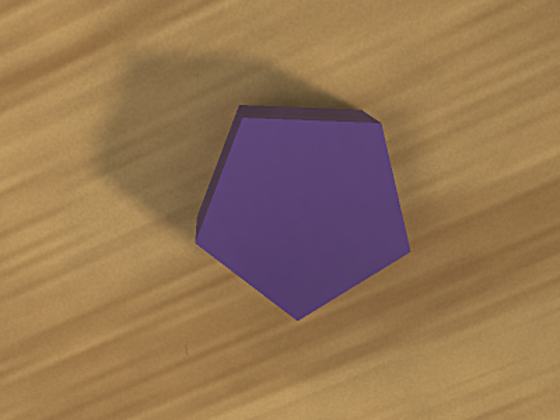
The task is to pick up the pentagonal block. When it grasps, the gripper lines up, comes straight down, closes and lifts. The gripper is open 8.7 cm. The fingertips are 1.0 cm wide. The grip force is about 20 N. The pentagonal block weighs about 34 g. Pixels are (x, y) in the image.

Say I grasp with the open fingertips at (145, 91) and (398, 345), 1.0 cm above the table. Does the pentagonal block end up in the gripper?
Yes.
